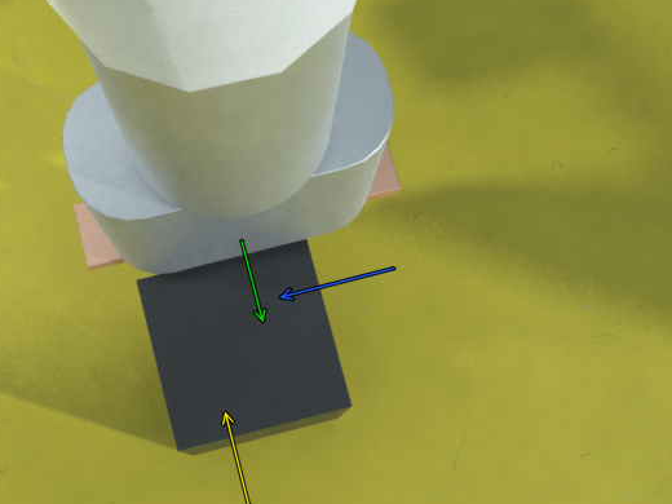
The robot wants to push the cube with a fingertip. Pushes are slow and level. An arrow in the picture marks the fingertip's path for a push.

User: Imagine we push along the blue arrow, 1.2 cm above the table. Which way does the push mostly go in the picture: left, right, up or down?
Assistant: left

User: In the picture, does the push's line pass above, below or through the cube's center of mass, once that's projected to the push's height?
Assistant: Above it

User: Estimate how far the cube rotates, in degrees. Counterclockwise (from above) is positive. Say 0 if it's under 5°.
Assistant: 18
